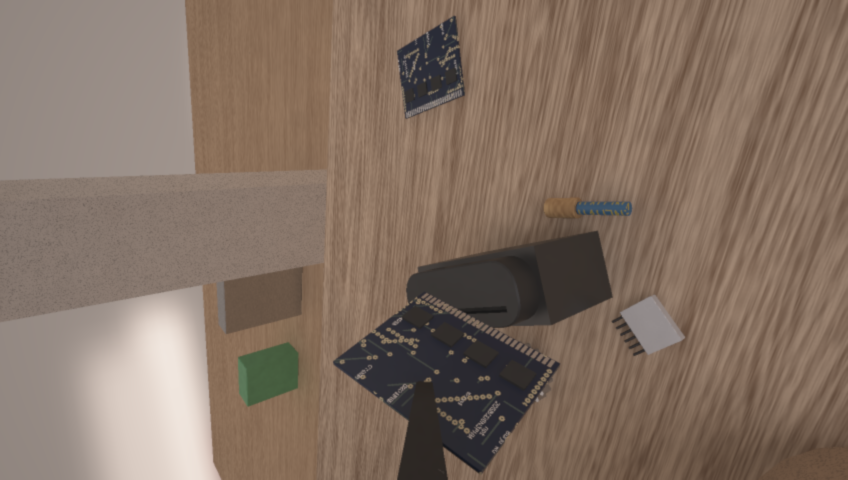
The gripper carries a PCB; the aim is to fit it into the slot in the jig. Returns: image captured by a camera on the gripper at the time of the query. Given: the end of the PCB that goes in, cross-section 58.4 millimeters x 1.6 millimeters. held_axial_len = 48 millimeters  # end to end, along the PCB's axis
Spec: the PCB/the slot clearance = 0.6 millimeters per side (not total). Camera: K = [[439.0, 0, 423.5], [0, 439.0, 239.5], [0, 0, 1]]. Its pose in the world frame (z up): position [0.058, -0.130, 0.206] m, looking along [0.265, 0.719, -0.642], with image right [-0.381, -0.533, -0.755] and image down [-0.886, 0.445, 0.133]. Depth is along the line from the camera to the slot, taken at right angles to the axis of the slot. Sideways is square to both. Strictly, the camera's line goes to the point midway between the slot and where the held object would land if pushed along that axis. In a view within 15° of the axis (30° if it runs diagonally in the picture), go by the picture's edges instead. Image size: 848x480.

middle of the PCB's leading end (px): [485, 325]
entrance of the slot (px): [457, 311]
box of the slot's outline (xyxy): [417, 305, 507, 316]
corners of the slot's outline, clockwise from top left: [417, 310], [506, 305], [507, 312], [418, 316]
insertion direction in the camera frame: [0.76, -0.13, 0.64]
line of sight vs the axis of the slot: 48°
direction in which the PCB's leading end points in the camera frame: [0.63, -0.41, 0.66]
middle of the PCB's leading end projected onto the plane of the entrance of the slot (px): [521, 311]
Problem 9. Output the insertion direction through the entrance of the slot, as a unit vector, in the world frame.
[0.00, 0.00, -1.00]
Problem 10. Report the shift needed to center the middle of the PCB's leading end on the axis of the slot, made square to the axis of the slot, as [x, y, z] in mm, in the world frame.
[12.3, 35.1, 0.0]
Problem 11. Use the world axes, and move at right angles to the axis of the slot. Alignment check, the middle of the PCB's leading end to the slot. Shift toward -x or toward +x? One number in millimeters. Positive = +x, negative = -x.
12.3
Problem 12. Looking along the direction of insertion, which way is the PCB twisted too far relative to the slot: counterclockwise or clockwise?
clockwise
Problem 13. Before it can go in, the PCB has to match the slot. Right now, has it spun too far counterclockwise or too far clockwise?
clockwise
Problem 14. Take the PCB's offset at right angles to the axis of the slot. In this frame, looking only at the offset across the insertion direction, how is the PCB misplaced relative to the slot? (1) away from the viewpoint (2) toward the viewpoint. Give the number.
2
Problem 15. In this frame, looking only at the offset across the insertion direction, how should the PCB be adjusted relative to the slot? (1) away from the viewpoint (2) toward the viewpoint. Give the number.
1
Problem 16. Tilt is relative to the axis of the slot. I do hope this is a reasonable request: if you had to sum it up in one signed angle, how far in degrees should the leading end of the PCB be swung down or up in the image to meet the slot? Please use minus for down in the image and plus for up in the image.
-17°
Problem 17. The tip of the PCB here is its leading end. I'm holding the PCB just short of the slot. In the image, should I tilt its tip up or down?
Down
